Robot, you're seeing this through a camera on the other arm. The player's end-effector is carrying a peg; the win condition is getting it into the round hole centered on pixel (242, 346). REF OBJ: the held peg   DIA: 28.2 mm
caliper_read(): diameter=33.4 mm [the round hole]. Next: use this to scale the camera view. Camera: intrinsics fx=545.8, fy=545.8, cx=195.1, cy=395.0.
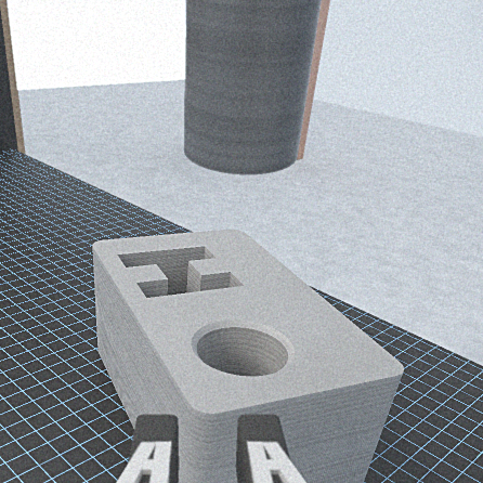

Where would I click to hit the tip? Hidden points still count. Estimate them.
(240, 151)
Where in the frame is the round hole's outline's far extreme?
(245, 323)
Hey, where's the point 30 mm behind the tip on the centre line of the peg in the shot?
(252, 4)
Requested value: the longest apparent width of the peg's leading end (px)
113 px
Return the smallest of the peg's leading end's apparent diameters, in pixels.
43 px
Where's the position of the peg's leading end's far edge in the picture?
(243, 131)
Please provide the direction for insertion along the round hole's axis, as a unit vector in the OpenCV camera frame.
[-0.06, 0.79, 0.61]
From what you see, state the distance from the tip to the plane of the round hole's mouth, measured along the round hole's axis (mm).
70.3 mm
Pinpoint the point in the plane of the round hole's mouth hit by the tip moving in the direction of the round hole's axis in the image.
(215, 380)
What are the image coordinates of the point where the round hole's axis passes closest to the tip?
(272, 134)
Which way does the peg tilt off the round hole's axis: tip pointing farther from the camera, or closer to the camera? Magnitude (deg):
Farther, 7 degrees
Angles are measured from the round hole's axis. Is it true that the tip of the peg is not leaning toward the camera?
Yes
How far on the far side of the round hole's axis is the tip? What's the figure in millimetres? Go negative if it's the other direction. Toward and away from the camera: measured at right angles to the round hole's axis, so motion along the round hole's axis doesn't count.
-22.9
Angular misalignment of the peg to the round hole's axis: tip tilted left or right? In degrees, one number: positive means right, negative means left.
1
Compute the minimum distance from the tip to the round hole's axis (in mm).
24.2 mm
